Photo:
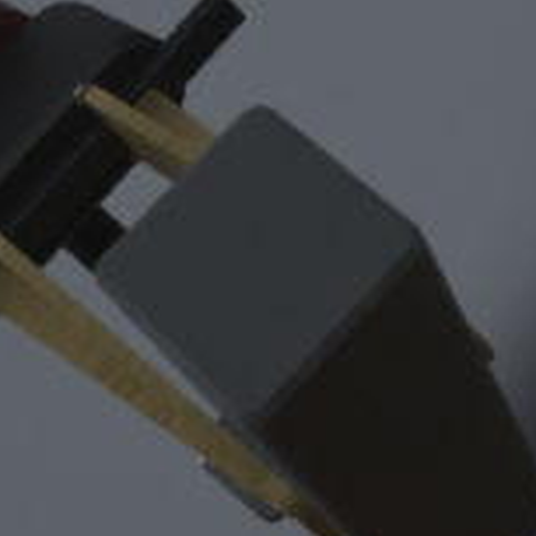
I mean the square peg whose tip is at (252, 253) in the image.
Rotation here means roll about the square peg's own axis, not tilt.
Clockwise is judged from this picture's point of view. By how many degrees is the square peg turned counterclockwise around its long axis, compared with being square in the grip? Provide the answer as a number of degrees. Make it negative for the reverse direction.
-3
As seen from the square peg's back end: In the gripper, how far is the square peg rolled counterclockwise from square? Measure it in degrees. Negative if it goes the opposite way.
3
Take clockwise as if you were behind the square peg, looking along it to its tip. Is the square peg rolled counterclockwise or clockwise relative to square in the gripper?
Counterclockwise
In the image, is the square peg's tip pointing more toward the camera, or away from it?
Toward
